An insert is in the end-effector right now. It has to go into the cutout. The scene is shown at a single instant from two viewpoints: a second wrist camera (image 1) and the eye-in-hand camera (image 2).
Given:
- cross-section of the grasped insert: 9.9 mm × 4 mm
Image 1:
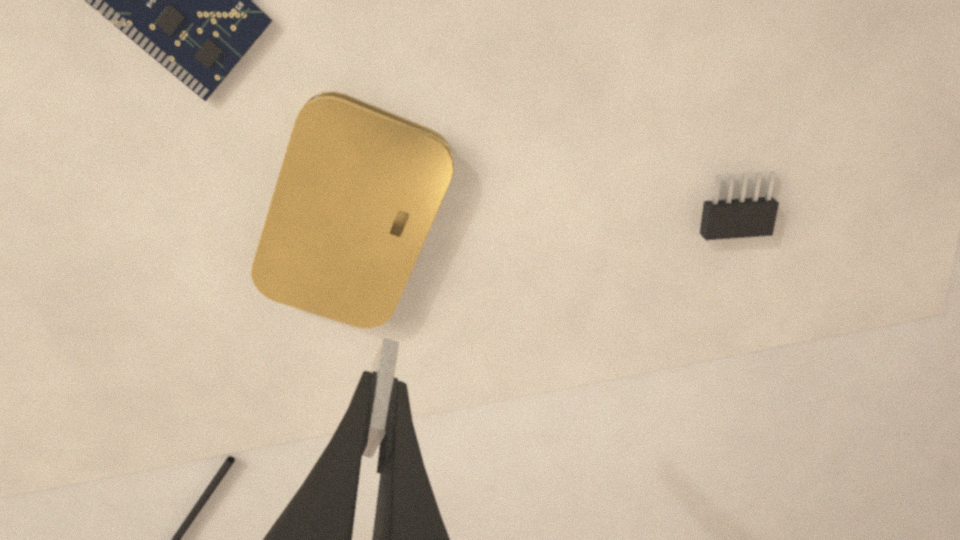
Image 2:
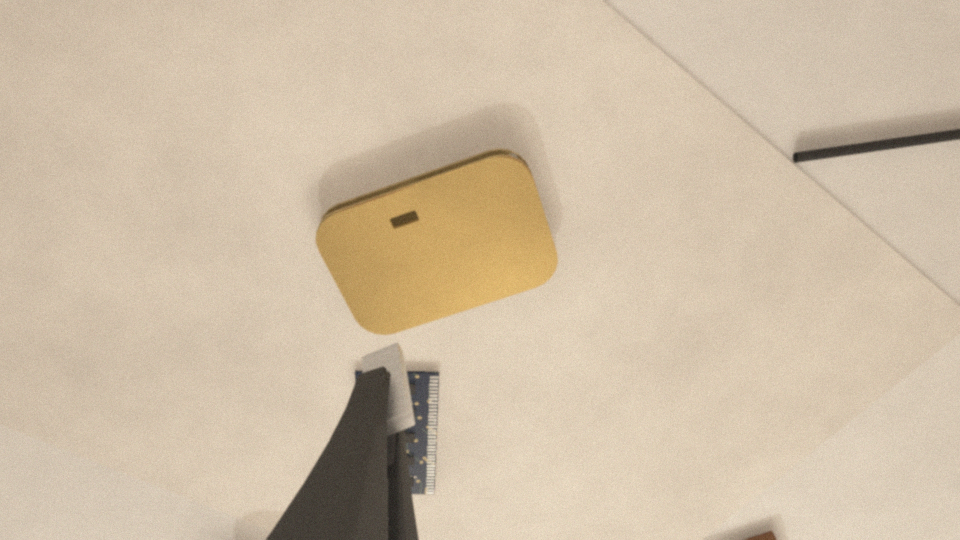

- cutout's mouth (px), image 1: [399, 223]
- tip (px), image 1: [385, 353]
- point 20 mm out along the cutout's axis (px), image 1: [396, 248]
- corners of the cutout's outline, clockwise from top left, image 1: [398, 209], [410, 213], [400, 237], [389, 233]
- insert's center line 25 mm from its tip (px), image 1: [371, 433]
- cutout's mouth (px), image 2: [404, 219]
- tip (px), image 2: [382, 355]
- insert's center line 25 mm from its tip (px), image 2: [389, 419]
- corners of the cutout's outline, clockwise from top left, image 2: [388, 218], [415, 209], [419, 220], [393, 229]
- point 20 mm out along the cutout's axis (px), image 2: [401, 243]
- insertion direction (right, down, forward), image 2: [-0.06, -0.49, 0.87]
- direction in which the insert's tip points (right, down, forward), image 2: [-0.19, -0.44, 0.88]
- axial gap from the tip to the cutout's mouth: 82 mm
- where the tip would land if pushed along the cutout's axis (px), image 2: [399, 221]
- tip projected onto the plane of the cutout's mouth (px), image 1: [401, 219]
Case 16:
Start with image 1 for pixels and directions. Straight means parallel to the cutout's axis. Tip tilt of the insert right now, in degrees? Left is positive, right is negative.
-2°
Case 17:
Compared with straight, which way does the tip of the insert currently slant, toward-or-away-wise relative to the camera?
Toward the camera
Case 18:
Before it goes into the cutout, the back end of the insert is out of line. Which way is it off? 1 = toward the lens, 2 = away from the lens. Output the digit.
2
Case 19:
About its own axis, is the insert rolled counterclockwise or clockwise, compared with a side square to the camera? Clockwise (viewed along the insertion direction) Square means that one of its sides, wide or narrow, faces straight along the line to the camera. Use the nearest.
clockwise
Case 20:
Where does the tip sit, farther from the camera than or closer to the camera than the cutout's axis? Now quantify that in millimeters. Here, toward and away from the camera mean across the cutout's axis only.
closer, 2 mm
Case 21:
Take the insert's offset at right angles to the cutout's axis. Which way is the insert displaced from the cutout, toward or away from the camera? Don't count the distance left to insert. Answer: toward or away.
toward
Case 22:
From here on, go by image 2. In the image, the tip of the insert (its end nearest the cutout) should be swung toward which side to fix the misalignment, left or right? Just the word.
right
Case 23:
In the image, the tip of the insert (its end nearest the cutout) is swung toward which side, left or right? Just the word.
left
